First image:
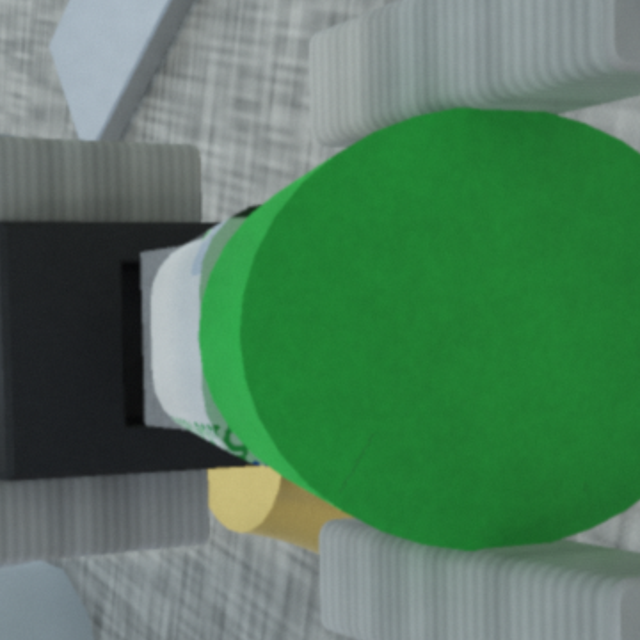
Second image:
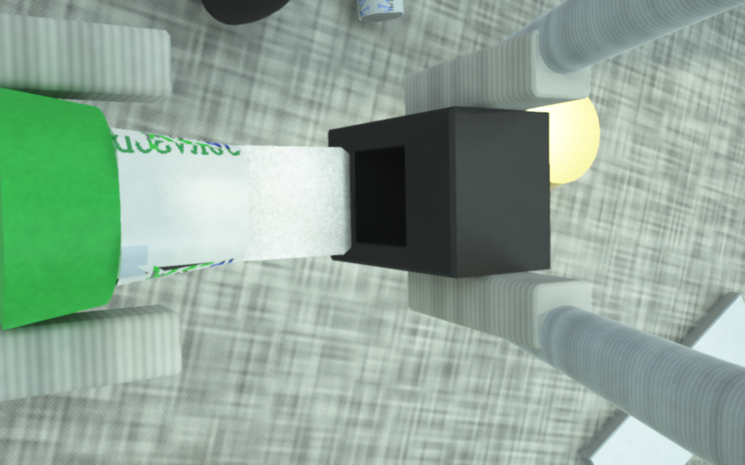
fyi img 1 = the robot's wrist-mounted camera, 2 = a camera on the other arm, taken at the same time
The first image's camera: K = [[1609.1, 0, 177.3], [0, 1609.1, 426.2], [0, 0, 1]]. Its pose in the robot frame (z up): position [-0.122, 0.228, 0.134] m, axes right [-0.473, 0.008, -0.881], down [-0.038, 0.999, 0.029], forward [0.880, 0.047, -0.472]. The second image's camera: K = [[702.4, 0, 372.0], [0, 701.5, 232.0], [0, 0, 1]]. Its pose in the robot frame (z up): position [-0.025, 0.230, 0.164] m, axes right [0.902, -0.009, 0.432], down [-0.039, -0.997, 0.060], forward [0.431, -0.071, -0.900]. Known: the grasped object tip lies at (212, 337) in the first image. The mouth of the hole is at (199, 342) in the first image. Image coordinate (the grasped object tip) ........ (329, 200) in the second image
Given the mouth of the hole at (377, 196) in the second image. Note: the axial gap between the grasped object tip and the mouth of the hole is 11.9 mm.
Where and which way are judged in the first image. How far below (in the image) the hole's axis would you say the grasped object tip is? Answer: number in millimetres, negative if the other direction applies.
-0.5
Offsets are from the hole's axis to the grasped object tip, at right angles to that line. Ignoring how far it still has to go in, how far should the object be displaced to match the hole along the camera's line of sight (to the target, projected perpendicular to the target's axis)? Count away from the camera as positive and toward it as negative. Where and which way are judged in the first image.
+3.6 mm
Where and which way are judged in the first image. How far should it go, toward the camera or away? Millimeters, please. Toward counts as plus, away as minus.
-3.6 mm
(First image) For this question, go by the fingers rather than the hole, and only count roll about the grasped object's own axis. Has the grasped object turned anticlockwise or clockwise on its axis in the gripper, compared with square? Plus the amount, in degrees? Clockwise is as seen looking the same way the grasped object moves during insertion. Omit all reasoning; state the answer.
0°
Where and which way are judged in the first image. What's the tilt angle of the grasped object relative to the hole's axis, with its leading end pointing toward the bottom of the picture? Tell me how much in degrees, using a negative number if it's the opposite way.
0
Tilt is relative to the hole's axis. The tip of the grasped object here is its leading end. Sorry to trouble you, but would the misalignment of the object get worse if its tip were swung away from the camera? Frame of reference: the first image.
No
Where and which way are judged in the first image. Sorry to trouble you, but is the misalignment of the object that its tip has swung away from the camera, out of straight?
No
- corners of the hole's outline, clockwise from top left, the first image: (122, 262), (270, 261), (273, 418), (126, 425)
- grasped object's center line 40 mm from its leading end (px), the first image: (431, 331)
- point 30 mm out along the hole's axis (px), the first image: (328, 340)
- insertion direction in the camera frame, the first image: [-0.38, -0.04, 0.92]
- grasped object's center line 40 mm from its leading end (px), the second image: (74, 207)
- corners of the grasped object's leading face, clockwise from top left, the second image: (309, 159), (349, 154), (351, 247), (311, 242)
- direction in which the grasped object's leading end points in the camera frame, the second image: [0.87, -0.04, 0.50]
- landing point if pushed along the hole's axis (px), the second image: (388, 199)
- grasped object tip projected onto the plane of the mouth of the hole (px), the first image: (168, 338)
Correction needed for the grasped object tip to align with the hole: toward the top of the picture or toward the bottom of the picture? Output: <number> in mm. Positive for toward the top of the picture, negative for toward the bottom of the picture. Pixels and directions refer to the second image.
0.5
